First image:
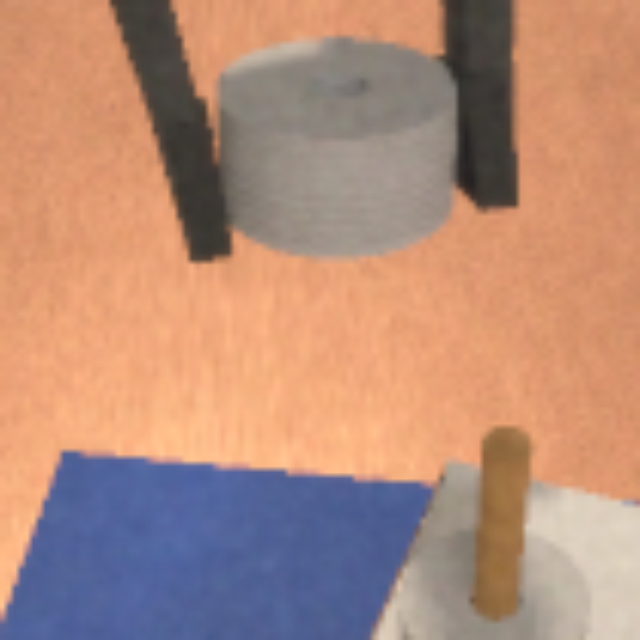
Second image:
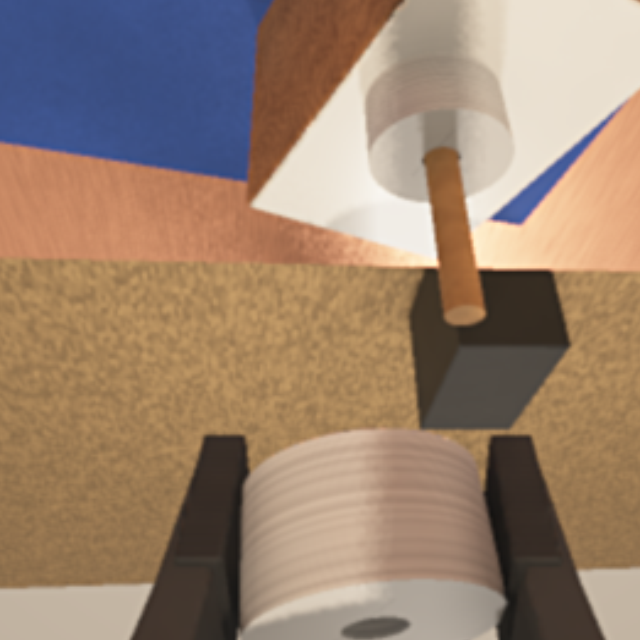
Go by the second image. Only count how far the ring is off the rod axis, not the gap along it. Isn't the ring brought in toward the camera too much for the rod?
Yes
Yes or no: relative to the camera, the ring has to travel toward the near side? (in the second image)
No
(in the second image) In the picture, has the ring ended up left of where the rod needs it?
Yes
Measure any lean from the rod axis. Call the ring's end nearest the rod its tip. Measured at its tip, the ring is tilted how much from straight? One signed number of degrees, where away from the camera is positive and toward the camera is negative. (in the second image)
+7.2°
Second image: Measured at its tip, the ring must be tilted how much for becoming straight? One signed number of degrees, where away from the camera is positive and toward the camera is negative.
-7.2°
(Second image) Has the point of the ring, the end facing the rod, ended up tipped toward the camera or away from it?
Away from it
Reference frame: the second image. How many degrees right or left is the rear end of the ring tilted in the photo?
3.9° right.
